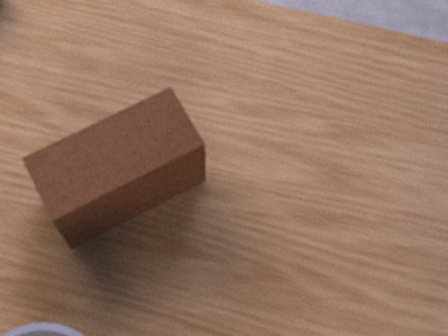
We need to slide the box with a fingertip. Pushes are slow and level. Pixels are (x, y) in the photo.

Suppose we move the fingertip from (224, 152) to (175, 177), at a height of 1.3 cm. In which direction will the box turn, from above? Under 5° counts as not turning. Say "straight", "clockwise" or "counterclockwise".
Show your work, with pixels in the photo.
In the photo, it goes mostly left.
The center of mass is at (119, 170). Projected to the push's height, it's at (122, 179).
The push's line passes below the center of mass.
Pushing left, below the center of mass, turns it clockwise.
Answer: clockwise
